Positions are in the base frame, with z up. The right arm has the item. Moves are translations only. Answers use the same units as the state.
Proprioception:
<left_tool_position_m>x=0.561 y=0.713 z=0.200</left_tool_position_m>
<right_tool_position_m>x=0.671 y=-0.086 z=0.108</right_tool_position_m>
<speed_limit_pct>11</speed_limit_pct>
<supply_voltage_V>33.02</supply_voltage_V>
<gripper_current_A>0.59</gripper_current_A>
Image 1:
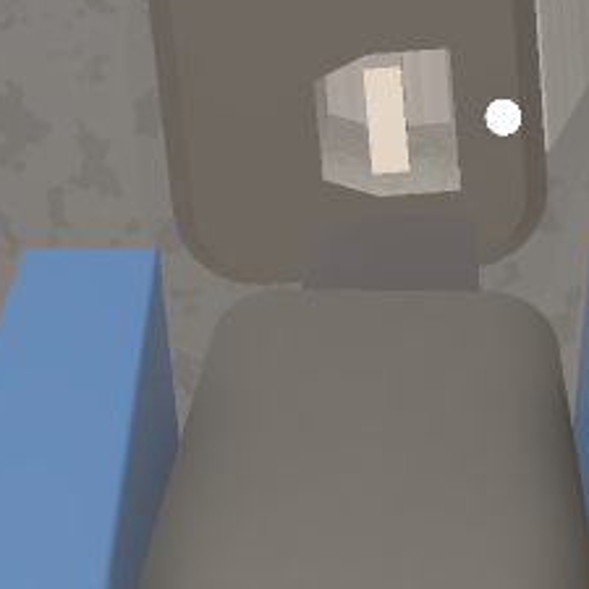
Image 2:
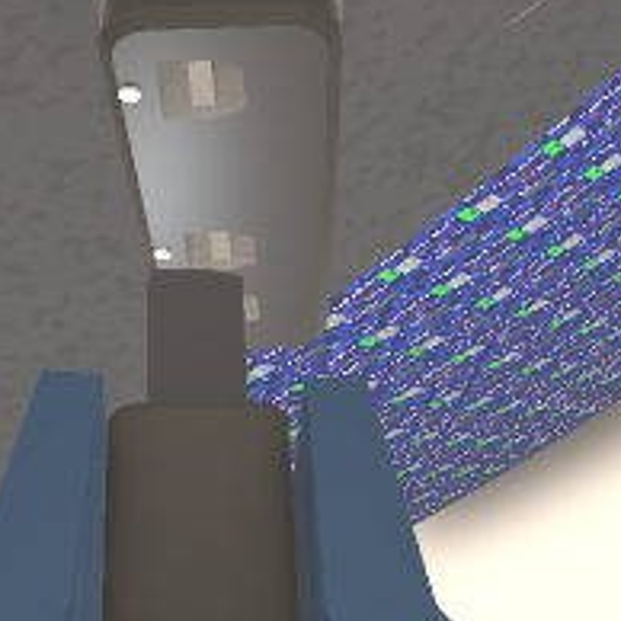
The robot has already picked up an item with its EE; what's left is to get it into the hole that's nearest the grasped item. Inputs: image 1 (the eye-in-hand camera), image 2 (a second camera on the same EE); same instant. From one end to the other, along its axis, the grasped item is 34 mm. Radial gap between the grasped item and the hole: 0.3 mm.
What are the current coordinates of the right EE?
x=0.671 y=-0.086 z=0.108
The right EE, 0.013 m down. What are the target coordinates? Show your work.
Now at x=0.671 y=-0.086 z=0.108
Move by x=0.000 y=0.000 z=-0.013
x: 0.671 + 0.000 = 0.671
y: -0.086 + 0.000 = -0.086
z: 0.108 - 0.013 = 0.095
=> x=0.671 y=-0.086 z=0.095
